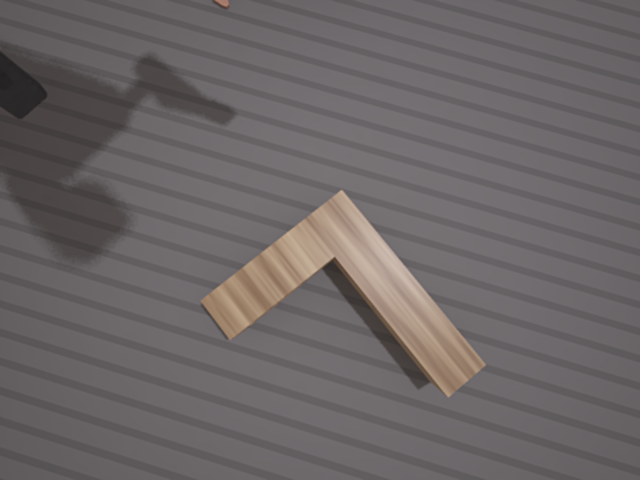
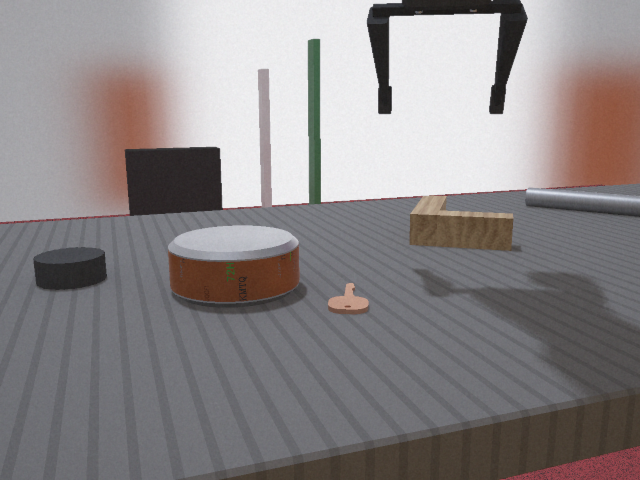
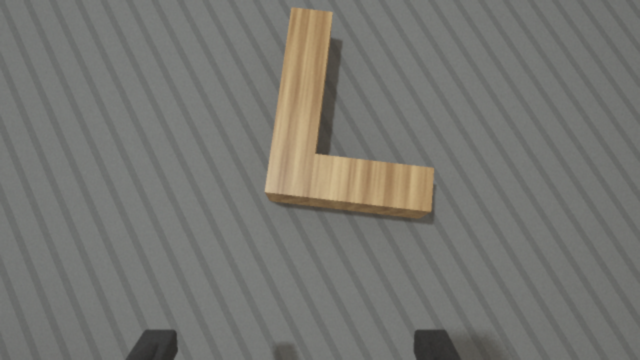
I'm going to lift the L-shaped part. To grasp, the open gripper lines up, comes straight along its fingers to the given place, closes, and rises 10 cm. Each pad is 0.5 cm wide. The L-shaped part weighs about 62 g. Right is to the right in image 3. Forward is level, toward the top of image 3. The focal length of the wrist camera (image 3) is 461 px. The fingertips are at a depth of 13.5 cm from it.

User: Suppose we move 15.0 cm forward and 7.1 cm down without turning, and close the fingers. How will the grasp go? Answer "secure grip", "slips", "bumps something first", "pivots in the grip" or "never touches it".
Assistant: never touches it

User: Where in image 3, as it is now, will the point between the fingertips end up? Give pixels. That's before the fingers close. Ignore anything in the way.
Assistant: (304, 13)

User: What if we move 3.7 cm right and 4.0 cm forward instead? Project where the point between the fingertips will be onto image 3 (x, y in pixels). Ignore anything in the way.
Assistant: (415, 207)

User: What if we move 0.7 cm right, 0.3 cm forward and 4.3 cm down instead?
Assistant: (319, 318)

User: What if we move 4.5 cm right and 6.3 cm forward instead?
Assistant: (438, 136)

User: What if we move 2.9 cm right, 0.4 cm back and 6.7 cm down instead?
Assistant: (367, 329)

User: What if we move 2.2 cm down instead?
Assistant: (298, 332)

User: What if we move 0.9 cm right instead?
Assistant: (326, 340)

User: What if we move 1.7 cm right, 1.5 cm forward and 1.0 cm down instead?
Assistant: (350, 286)
